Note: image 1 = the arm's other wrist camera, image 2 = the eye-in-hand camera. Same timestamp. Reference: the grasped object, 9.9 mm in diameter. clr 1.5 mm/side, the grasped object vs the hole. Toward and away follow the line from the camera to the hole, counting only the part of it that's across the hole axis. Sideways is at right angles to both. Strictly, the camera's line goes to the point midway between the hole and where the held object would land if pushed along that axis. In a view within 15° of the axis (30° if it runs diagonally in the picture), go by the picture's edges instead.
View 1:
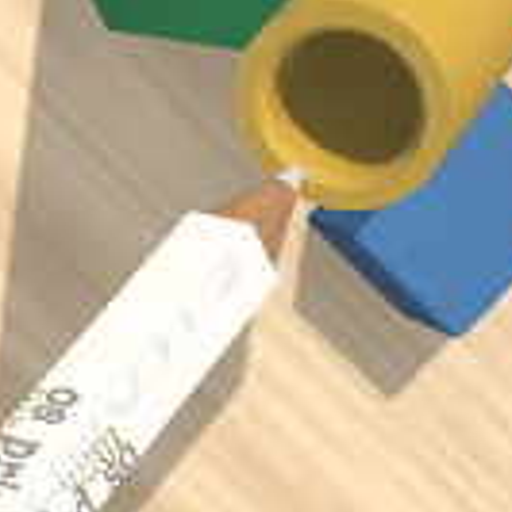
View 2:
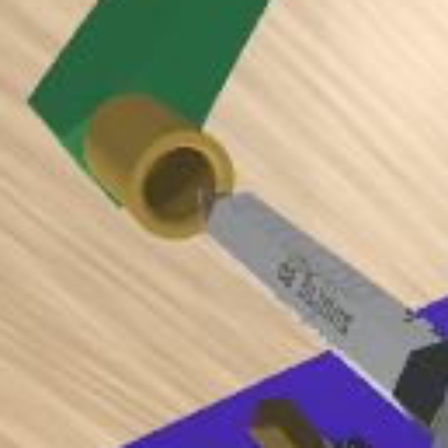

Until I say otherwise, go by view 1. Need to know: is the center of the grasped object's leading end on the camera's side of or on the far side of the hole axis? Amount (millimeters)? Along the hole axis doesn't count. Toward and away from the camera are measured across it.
Far side, 1 mm
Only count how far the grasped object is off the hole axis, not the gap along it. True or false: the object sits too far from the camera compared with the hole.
True
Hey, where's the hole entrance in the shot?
(338, 110)
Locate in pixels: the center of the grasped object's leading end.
(297, 171)
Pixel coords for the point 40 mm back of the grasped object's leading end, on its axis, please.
(57, 460)
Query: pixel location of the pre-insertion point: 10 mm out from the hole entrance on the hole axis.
(287, 170)
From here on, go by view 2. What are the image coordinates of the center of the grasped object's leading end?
(199, 193)
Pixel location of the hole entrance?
(182, 186)
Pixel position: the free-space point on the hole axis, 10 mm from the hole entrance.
(204, 204)
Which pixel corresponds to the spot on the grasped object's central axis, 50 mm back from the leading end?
(353, 318)
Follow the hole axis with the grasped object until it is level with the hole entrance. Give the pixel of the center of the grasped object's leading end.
(181, 179)
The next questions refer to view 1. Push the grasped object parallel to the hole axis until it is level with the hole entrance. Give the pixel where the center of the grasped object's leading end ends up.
(337, 123)
